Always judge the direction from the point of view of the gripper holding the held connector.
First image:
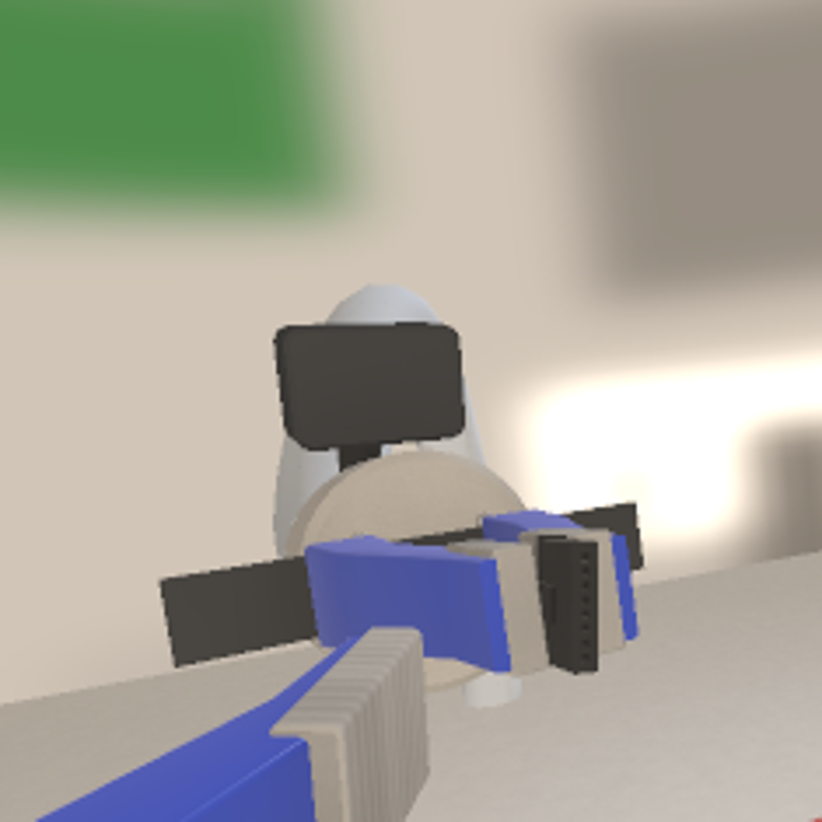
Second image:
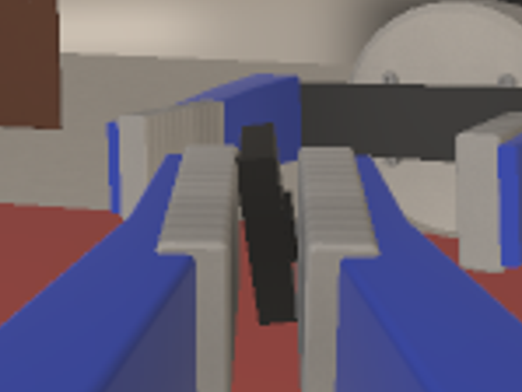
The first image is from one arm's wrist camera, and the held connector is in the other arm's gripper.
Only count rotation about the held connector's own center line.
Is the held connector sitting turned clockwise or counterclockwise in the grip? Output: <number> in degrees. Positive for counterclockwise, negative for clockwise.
+8

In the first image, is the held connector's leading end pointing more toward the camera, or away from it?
toward

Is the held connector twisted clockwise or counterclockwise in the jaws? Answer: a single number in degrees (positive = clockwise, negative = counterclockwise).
-8
